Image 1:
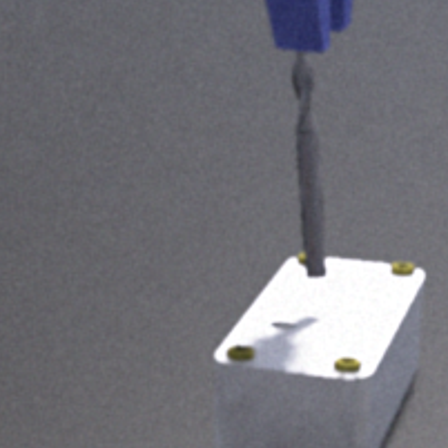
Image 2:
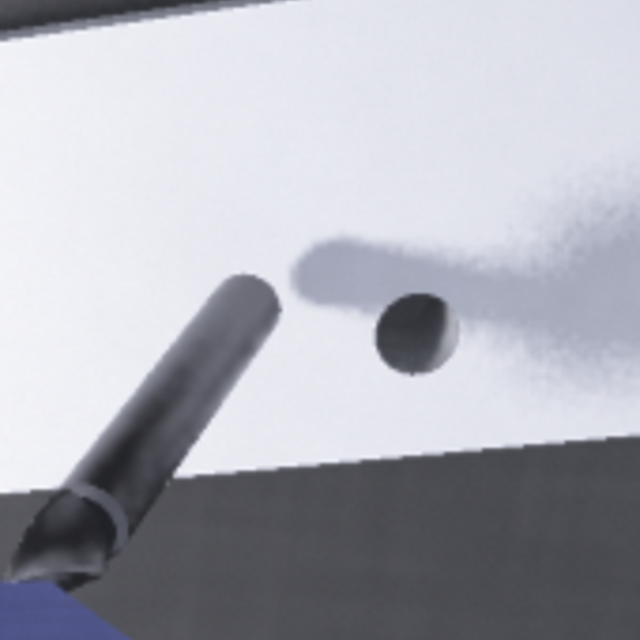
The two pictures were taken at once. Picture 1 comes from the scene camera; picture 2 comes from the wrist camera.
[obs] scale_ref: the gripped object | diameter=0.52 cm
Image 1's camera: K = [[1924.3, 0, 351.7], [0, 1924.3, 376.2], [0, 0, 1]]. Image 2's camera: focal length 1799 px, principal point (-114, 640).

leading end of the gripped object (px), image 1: (316, 278)
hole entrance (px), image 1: (282, 324)
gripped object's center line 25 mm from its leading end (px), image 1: (309, 171)
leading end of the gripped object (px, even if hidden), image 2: (247, 305)
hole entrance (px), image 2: (417, 334)
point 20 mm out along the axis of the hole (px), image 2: (450, 395)
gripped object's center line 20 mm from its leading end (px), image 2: (160, 423)
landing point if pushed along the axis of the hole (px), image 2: (245, 286)
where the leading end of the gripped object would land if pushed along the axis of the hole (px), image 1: (315, 310)
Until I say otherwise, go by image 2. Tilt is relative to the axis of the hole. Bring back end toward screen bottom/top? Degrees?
Toward screen top, 12.5°
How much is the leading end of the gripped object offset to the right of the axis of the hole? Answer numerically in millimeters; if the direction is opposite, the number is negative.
-13.1
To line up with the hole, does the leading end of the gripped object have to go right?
yes
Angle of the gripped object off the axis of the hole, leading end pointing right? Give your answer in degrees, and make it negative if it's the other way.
16.4
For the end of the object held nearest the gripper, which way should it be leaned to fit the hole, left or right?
right
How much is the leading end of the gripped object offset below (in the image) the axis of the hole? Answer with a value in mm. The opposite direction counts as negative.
-3.3
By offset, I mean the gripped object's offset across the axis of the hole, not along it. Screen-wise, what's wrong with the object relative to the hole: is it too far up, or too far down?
It's too far up on the screen.
